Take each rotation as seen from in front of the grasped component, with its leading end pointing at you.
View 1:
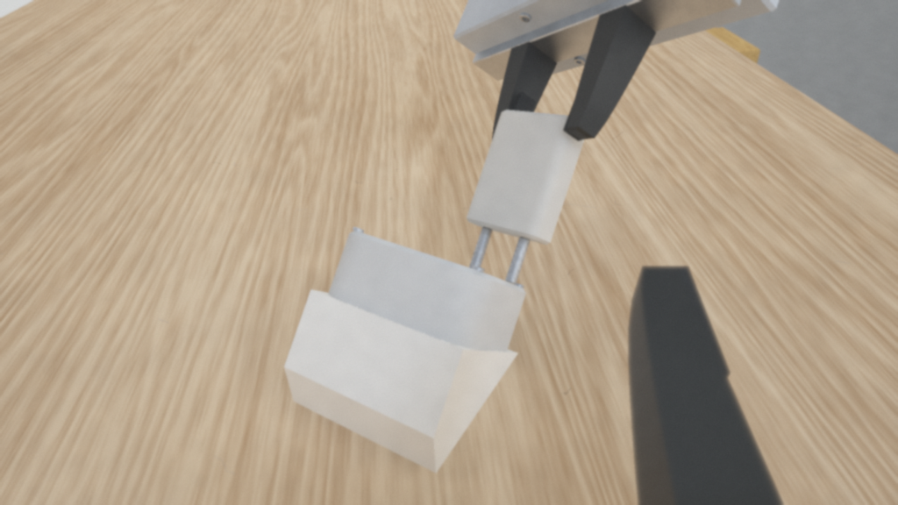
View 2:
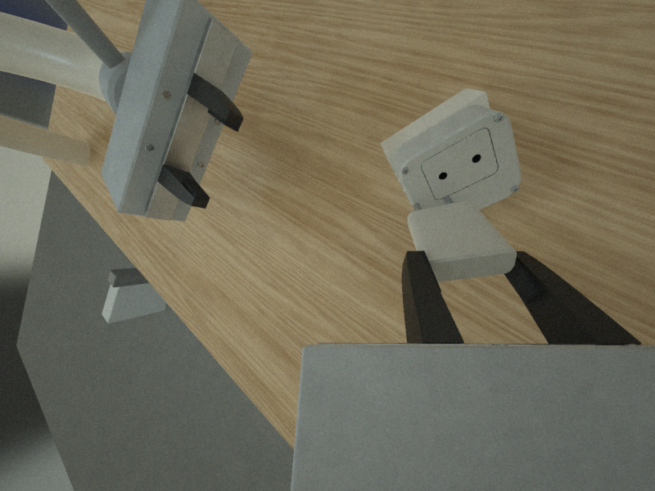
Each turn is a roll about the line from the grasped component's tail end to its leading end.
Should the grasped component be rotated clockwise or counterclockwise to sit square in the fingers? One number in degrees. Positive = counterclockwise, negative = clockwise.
+17
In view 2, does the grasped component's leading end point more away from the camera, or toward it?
away
